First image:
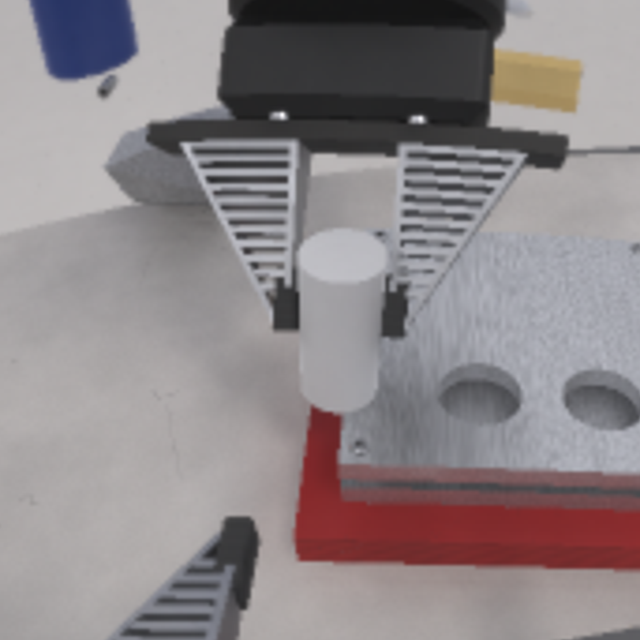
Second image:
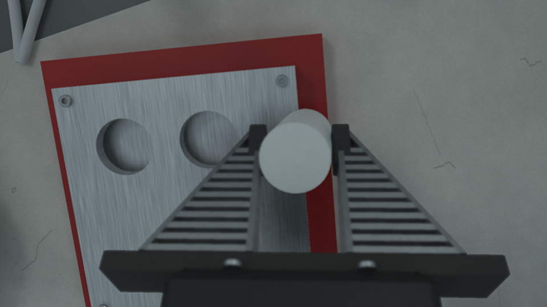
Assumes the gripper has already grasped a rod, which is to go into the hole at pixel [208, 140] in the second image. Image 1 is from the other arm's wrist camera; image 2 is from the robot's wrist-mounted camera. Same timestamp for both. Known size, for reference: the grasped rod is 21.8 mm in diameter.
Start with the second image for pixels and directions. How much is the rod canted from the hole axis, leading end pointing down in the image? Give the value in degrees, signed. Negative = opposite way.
0
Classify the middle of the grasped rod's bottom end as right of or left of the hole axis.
Right
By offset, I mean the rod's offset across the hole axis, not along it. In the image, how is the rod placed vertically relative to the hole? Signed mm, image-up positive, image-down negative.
+2.3 mm
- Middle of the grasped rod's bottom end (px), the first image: (339, 384)
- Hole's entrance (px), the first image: (479, 393)
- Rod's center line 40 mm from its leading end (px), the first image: (342, 276)
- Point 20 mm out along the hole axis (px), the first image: (484, 342)
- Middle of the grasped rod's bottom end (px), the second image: (305, 135)
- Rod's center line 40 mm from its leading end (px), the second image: (296, 154)
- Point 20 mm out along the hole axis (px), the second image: (197, 148)
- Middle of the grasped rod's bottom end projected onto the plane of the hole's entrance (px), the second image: (305, 135)
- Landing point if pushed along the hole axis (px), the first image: (339, 386)
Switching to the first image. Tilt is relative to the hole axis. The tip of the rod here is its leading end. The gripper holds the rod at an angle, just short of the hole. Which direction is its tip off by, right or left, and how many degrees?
Left, 5 degrees
